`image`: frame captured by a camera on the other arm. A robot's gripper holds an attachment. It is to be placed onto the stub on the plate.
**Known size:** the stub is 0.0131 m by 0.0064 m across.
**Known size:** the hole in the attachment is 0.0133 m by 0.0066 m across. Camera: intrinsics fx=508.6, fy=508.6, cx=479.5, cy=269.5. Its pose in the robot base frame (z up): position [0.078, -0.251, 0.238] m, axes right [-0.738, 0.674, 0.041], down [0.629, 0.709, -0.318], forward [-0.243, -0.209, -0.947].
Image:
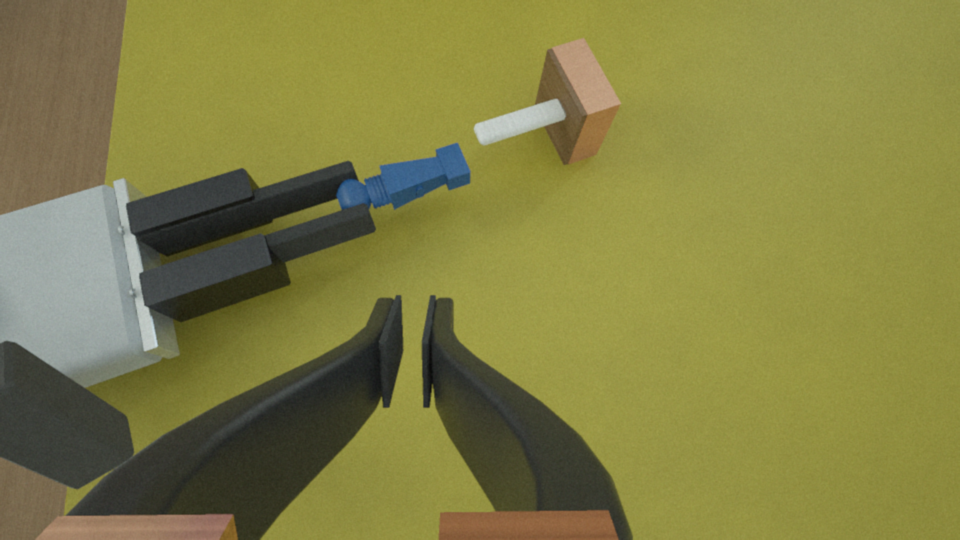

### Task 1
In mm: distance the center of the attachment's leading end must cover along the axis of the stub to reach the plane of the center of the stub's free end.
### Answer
12 mm
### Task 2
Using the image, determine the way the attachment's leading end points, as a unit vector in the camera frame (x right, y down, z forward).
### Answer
[0.93, -0.33, 0.15]
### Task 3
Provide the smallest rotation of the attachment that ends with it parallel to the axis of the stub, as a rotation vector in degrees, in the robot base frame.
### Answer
[0, 0, 0]
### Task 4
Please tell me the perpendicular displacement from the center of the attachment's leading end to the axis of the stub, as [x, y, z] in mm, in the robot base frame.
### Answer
[-3.9, -10.5, 4.0]
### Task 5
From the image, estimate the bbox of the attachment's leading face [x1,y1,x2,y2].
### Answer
[457, 141, 470, 184]
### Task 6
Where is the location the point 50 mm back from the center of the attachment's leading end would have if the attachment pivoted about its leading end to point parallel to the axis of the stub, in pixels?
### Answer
(375,192)
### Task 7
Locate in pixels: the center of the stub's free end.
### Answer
(477,135)
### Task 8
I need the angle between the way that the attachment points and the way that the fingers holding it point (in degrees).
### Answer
0.0°
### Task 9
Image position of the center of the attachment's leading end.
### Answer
(464,163)
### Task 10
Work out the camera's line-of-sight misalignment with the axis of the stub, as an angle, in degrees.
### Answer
76.7°
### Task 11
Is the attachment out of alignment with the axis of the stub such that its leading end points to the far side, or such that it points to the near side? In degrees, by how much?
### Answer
Near side, 0.1°
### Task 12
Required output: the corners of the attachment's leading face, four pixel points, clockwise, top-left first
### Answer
(457,141), (470,171), (470,184), (457,154)
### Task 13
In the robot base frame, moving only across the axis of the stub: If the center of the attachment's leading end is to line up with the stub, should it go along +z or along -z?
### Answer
+z
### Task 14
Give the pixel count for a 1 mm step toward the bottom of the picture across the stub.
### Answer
1.9
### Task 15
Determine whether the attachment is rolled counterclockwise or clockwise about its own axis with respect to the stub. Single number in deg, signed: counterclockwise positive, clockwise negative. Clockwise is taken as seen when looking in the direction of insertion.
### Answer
1.0
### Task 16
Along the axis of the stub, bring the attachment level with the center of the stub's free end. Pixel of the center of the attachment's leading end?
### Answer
(484,156)
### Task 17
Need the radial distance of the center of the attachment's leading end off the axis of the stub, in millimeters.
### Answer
12 mm
